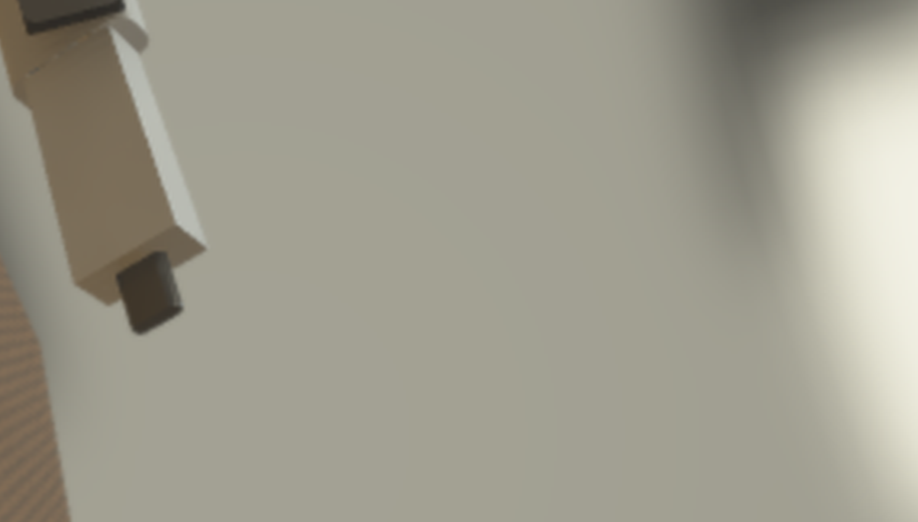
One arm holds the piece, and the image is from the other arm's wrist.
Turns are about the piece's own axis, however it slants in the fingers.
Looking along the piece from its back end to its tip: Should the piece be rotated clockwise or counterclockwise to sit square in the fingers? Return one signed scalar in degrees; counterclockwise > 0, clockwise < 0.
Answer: 26
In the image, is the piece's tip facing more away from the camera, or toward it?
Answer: Toward
